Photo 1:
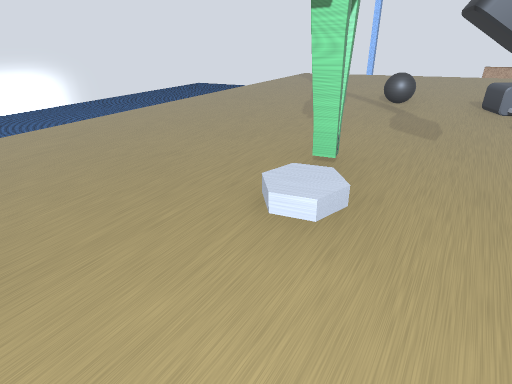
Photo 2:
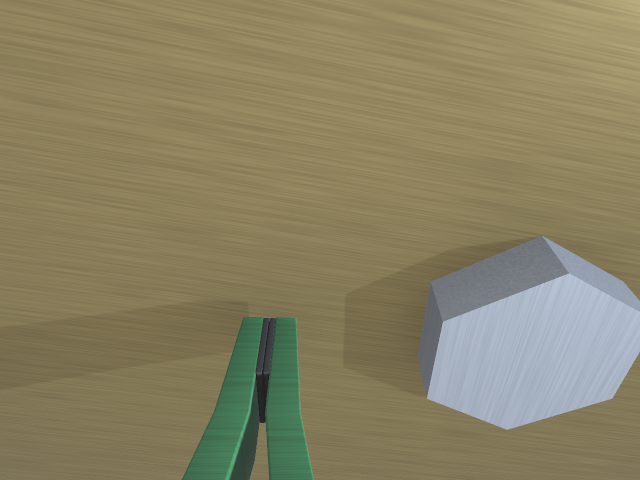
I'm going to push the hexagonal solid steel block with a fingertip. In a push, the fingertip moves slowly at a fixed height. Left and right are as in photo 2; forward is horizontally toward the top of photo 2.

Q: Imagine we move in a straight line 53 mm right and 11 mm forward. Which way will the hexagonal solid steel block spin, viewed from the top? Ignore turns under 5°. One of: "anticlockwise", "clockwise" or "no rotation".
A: clockwise
